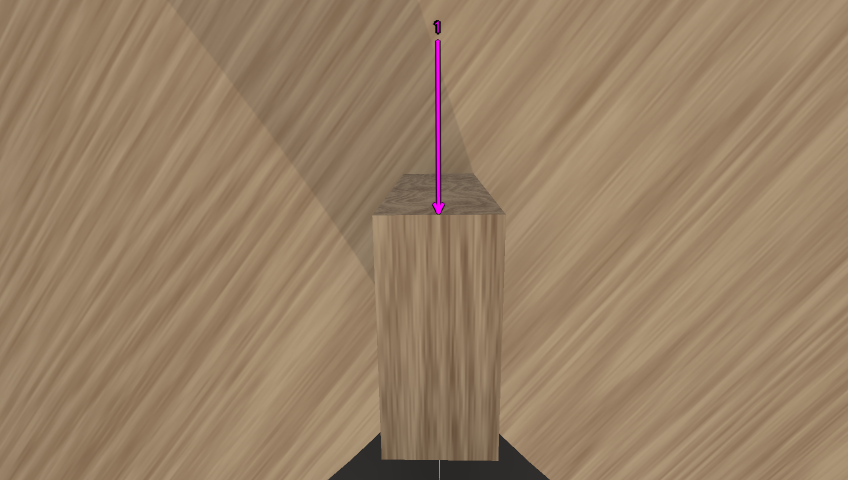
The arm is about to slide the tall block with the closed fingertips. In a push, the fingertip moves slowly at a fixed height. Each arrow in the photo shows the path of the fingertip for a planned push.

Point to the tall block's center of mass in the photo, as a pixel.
(438, 280)
